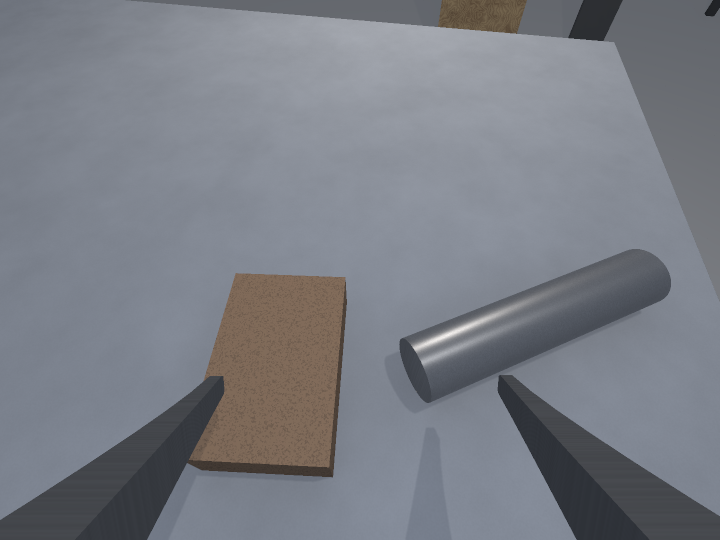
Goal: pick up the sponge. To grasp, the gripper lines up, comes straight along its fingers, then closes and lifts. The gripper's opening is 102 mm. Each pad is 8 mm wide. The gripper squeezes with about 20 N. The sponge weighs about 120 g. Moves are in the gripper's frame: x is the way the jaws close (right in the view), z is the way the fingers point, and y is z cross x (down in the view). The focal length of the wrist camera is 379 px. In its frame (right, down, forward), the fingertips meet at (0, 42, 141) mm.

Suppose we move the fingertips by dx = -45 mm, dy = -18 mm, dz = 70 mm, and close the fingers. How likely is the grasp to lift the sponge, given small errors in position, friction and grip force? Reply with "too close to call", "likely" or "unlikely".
too close to call

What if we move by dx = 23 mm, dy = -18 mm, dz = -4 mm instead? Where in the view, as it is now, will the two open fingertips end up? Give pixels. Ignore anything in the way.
(281, 343) and (573, 342)

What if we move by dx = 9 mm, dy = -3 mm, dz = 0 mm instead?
(246, 375) and (522, 374)

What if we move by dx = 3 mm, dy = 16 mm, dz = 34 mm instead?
(259, 375) and (476, 375)

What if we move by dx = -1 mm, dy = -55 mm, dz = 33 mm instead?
(238, 225) and (480, 224)
